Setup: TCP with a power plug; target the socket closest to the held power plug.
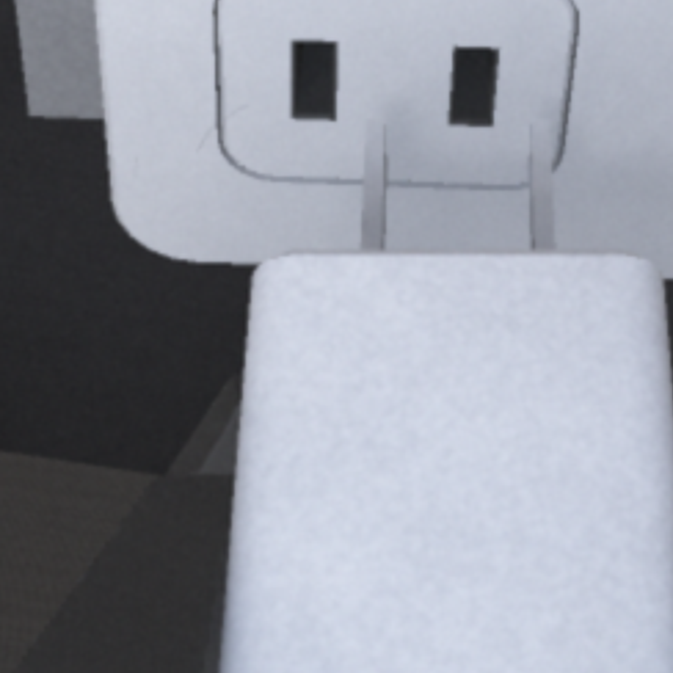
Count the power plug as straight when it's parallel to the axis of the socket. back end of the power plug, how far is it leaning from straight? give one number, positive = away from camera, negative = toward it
+8°
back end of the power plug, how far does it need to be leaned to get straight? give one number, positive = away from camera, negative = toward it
-8°
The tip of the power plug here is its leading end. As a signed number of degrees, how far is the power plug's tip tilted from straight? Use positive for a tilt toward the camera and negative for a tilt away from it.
+8°
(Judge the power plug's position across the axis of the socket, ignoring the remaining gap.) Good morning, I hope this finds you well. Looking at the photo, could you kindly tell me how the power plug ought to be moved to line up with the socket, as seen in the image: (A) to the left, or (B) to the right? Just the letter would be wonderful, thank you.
A
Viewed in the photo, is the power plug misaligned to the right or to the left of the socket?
Right
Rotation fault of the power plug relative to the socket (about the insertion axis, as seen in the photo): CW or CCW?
CCW
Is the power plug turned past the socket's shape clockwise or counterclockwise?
counterclockwise
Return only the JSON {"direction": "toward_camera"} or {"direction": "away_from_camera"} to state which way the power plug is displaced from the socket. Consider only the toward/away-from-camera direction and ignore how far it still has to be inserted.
{"direction": "away_from_camera"}
